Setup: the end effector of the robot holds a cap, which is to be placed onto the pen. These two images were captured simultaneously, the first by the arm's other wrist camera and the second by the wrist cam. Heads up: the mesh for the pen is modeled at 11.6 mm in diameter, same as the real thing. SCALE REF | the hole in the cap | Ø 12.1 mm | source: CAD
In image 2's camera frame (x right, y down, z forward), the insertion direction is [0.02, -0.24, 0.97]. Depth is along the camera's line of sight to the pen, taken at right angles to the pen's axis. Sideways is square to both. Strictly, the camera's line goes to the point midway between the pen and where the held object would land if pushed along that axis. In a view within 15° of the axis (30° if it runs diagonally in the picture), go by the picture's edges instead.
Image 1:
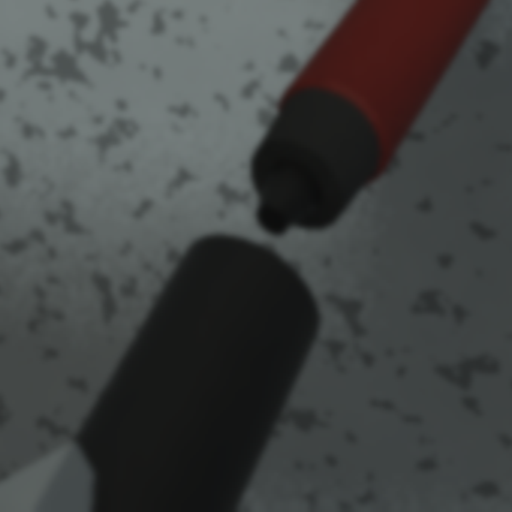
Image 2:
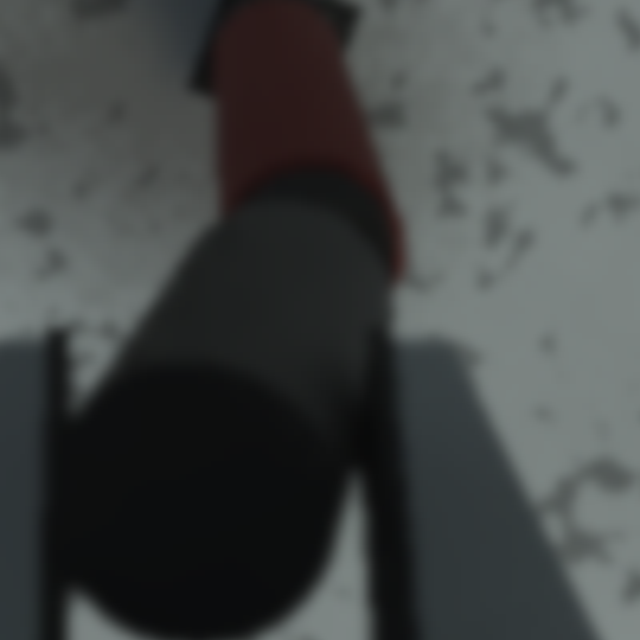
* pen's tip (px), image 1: [270, 220]
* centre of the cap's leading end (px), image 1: [251, 291]
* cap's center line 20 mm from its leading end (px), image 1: [149, 485]
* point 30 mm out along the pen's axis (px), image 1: [99, 466]
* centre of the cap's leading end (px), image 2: [282, 311]
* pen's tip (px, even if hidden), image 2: [320, 293]
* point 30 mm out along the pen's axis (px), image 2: [342, 410]
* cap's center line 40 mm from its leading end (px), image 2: [207, 472]
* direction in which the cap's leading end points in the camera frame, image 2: [0.14, -0.22, 0.97]
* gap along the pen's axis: 6.6 mm
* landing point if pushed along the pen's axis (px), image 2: [279, 289]
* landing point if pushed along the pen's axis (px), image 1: [282, 244]

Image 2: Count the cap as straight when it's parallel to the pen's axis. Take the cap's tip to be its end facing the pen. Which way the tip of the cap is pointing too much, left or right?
It points too much to the right.

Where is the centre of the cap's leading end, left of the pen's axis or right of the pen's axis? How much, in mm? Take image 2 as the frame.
left, 2.7 mm

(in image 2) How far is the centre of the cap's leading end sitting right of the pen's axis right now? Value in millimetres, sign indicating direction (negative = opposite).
-2.7

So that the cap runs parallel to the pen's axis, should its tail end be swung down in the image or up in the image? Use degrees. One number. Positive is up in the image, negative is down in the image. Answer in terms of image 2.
-1

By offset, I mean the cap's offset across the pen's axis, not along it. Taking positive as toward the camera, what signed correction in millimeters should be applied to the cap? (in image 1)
+1.6 mm
